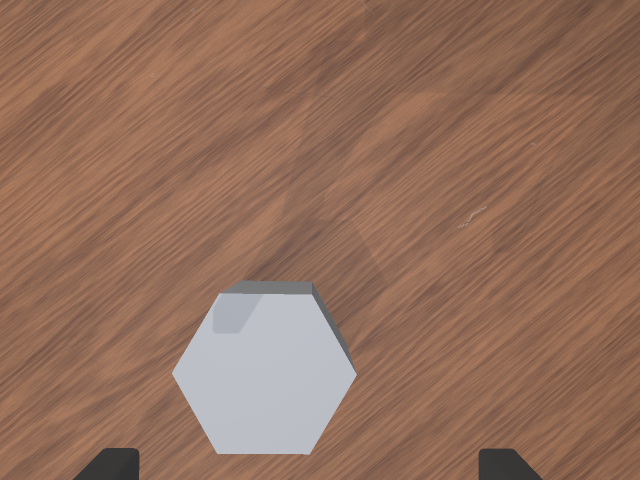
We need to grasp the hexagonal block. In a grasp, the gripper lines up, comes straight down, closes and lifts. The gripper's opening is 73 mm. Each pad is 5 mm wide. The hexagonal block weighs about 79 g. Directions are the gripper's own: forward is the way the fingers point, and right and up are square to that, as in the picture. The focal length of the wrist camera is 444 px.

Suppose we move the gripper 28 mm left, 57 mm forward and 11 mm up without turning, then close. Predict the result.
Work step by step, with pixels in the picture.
Open fingertips: (122, 349) and (335, 349)
Their height above the table: 25 mm
Way in: a finger hits the hexagonal block at (340, 374).
Answer: A finger hits the hexagonal block on the way in.
